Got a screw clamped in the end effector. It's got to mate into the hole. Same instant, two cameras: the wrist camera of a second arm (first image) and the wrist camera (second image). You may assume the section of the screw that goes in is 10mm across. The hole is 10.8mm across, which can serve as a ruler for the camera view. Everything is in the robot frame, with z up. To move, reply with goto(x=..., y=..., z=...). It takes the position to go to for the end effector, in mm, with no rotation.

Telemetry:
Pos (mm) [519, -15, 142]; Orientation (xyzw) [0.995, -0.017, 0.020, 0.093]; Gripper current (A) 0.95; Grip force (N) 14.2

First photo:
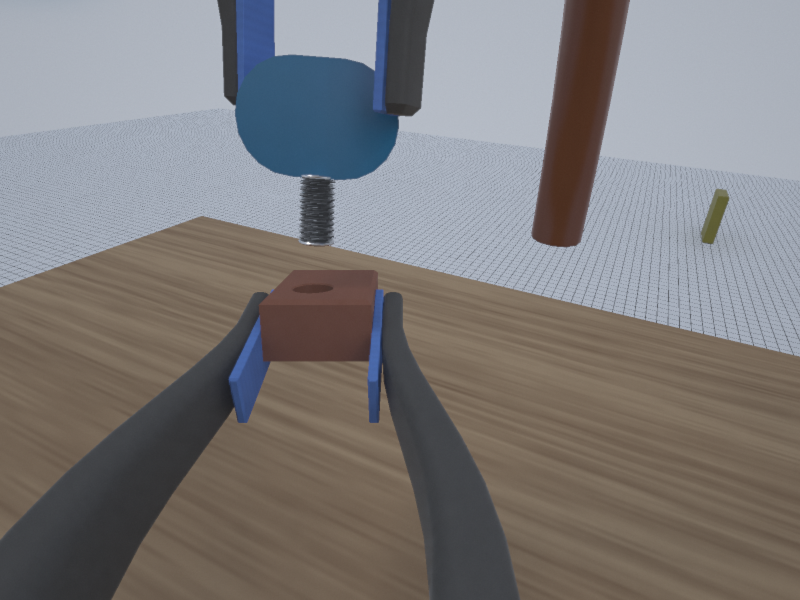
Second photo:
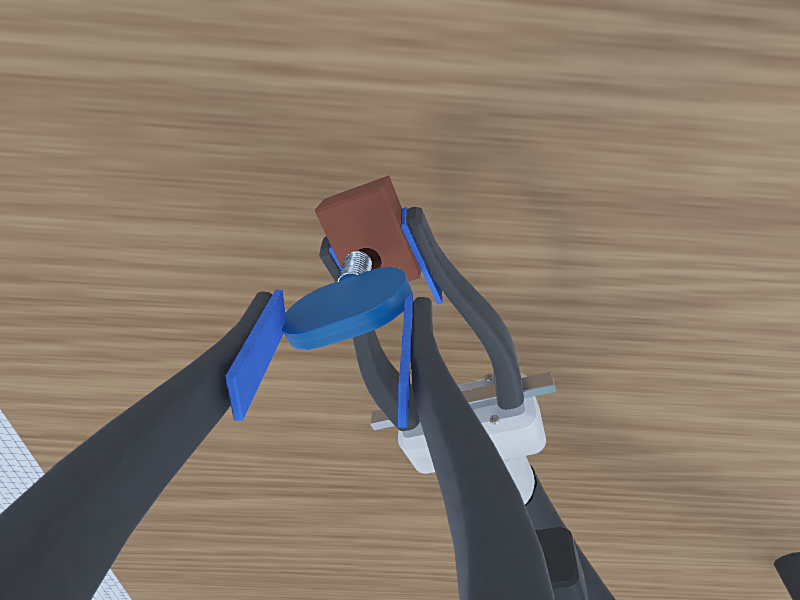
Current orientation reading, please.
[0.995, -0.017, 0.020, 0.093]
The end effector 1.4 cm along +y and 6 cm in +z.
goto(x=519, y=-1, z=202)
